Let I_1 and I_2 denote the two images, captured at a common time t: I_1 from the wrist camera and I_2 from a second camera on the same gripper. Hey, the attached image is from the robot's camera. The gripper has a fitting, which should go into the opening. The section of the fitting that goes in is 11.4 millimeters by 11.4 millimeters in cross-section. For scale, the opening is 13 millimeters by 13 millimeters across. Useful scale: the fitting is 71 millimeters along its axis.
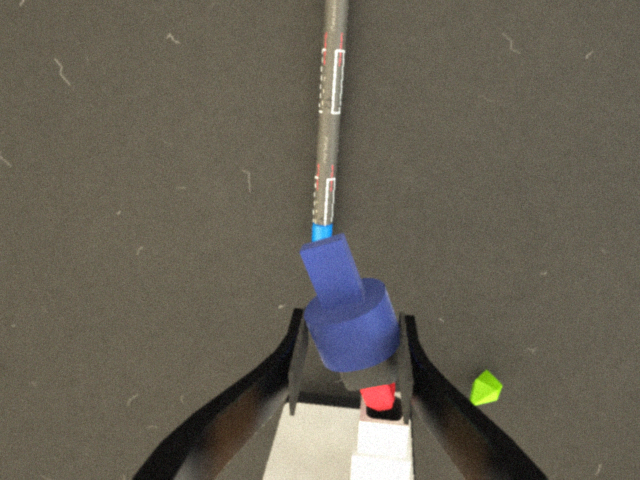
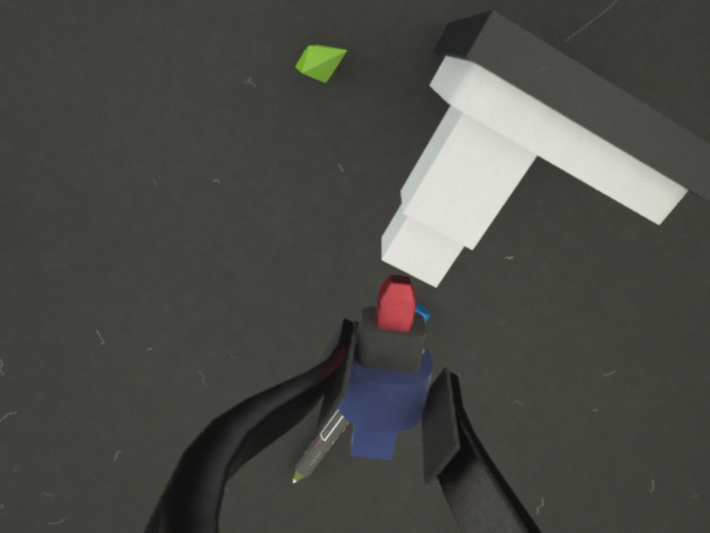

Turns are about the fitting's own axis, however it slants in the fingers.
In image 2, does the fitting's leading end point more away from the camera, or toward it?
toward
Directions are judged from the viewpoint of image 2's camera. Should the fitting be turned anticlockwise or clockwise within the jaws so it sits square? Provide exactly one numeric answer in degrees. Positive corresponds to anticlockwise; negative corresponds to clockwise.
-5
